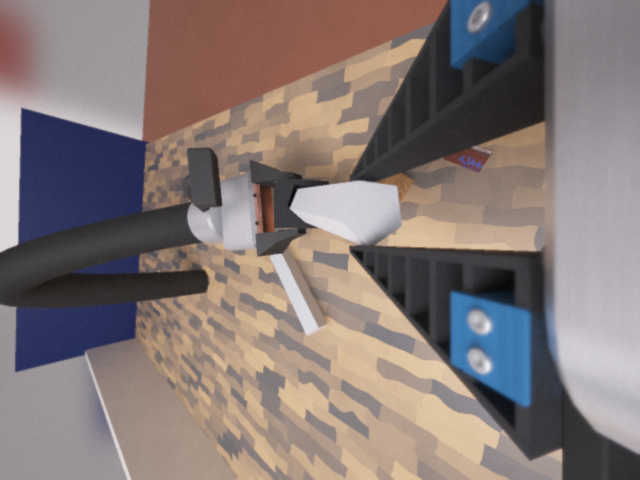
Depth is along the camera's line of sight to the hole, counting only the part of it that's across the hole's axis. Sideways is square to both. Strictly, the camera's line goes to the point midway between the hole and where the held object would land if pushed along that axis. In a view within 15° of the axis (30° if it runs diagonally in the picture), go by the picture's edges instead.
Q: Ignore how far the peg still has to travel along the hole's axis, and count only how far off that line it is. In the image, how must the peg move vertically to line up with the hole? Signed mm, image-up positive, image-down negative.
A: +5 mm
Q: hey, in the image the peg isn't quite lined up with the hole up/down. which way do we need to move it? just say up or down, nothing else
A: up
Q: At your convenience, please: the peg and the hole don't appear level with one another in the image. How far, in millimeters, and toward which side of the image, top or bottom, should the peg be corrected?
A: Toward the top, 5 mm
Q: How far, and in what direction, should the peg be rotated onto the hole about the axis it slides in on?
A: 3 degrees counterclockwise
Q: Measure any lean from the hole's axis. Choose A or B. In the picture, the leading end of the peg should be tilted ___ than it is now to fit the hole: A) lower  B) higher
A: A
